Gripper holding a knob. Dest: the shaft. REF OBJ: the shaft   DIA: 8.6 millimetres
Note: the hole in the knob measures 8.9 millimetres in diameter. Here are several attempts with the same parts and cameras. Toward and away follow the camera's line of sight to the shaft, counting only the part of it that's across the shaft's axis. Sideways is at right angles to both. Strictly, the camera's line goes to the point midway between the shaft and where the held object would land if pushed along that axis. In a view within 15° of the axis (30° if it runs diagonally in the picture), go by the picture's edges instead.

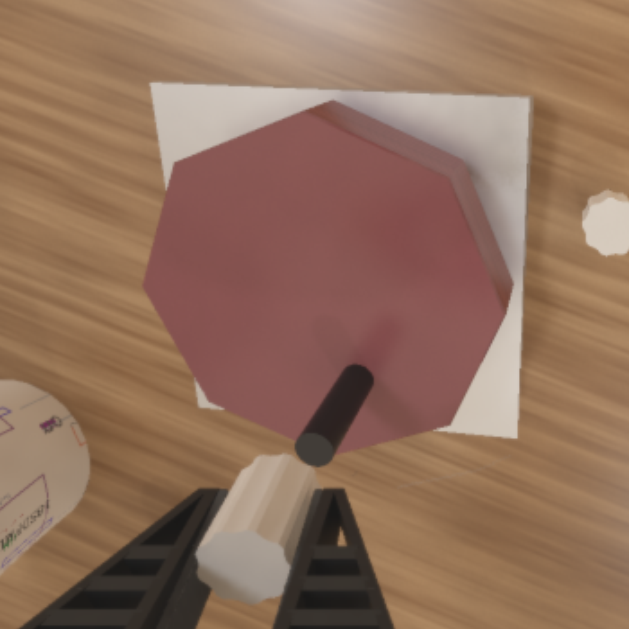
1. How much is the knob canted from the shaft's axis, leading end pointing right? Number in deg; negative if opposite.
-6
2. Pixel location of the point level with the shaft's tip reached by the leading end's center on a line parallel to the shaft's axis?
(331, 407)

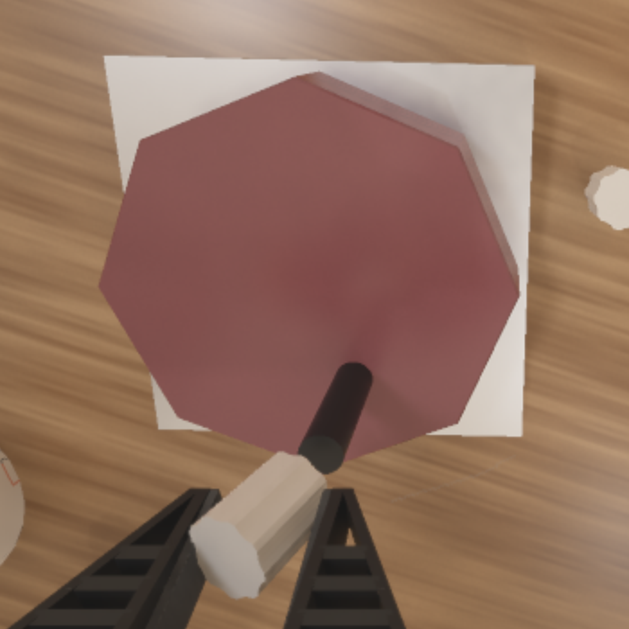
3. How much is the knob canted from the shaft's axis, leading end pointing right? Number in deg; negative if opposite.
19
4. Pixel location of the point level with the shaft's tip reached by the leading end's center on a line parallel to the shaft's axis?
(315, 451)

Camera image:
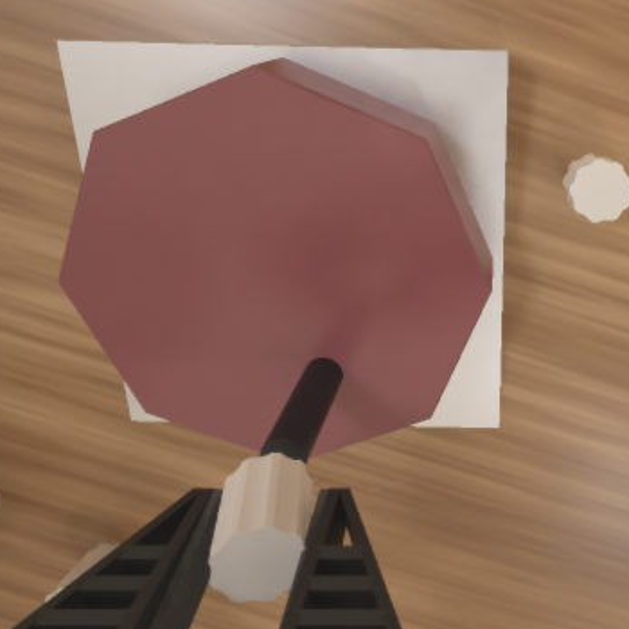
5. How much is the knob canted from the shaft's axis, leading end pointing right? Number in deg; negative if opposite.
-14
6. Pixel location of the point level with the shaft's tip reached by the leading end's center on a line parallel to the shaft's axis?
(283, 456)

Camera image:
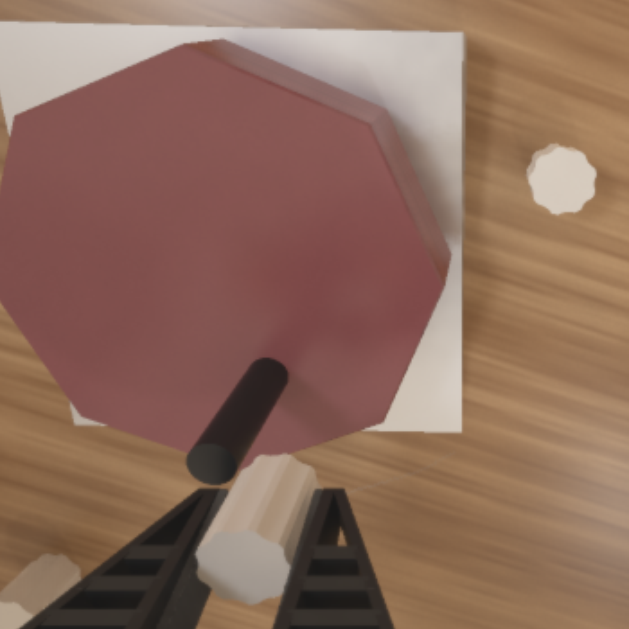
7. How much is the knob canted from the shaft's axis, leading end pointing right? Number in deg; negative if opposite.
0
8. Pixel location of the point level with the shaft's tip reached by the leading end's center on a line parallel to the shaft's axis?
(281, 485)
